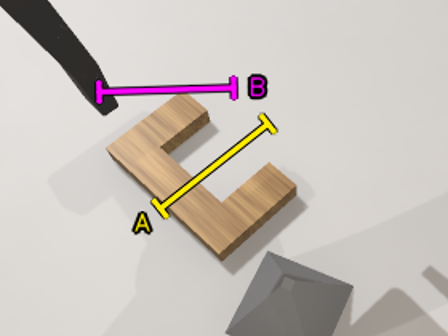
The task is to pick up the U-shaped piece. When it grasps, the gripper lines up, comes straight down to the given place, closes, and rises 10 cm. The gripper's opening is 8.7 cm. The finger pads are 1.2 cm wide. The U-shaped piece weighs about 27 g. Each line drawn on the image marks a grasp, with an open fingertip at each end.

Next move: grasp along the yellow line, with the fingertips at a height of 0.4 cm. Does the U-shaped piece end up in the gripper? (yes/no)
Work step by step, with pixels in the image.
Open fingertips: [160, 208] and [267, 123]
Way in: clear.
The fingers overlap it by 0.7 cm from their tips.
Width at the pads: 2.2 cm
Once gripped, the pads press on it head-on.
Weight: about 27 g
Center of mass: [194, 177], 1.4 cm horizontally from the middle of where it's gripped
The pads can hold that.
Answer: yes
